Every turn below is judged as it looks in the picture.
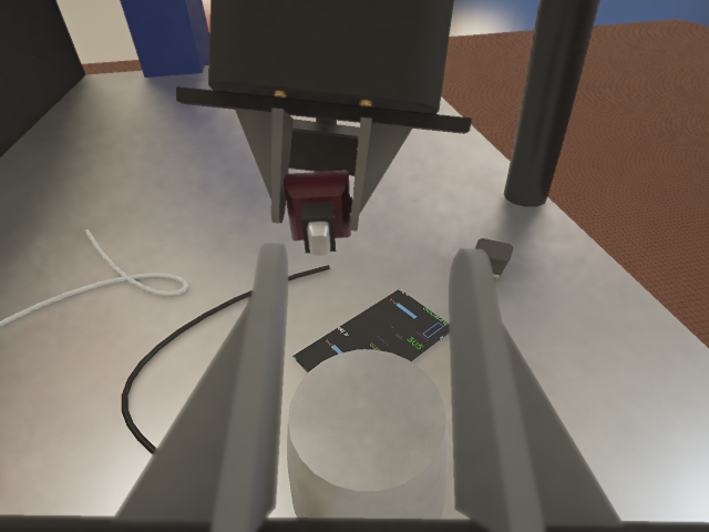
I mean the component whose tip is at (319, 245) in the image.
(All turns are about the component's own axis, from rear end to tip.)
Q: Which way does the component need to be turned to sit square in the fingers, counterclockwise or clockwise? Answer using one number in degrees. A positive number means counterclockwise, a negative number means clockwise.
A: -7
